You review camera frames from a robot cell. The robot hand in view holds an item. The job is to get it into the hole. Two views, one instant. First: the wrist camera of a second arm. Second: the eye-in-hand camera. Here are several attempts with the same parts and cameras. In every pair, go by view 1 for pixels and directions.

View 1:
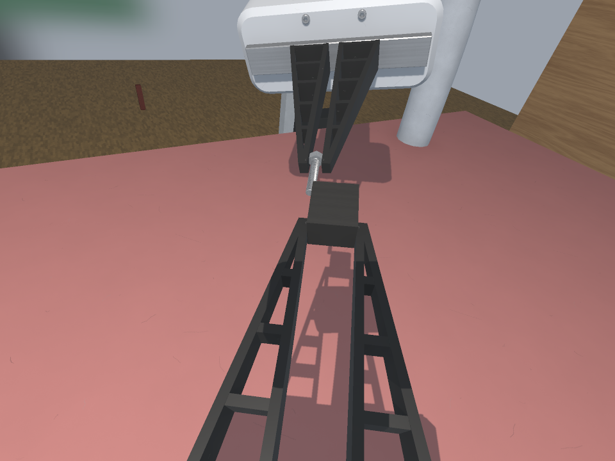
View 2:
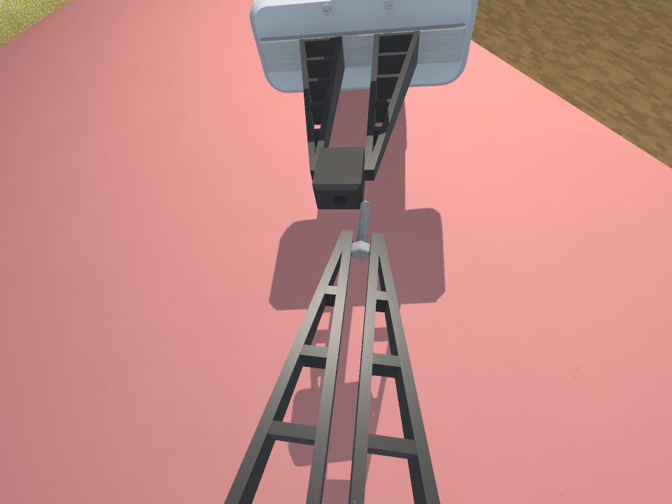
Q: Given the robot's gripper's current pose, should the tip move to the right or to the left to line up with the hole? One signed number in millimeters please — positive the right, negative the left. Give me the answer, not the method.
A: +9.5
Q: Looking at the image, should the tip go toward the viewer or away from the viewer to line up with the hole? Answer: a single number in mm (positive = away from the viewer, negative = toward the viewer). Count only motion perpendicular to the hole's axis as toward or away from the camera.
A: -2.6
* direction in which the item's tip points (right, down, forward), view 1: [-0.14, 0.80, -0.59]

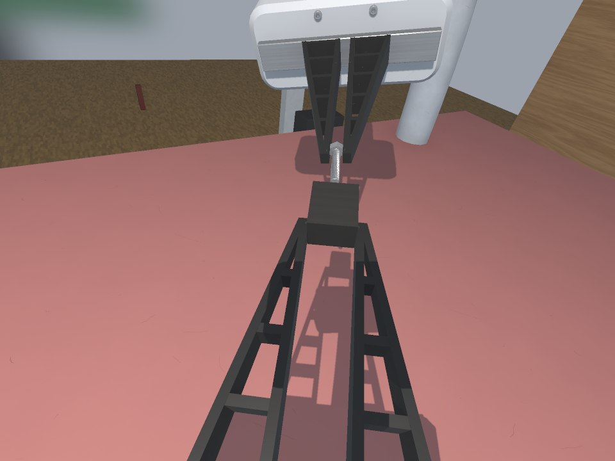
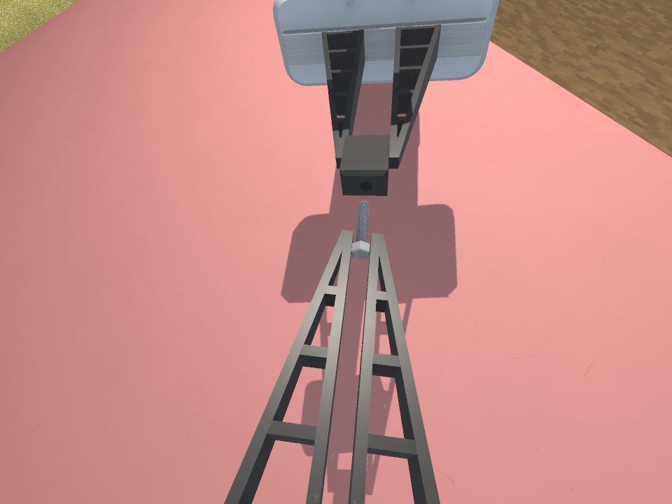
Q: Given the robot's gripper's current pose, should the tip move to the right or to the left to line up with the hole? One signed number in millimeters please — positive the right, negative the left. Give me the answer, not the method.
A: -0.2
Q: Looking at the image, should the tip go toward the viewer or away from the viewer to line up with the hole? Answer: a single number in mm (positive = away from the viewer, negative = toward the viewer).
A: -1.8
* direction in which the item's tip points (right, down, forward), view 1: [-0.09, 0.80, -0.59]
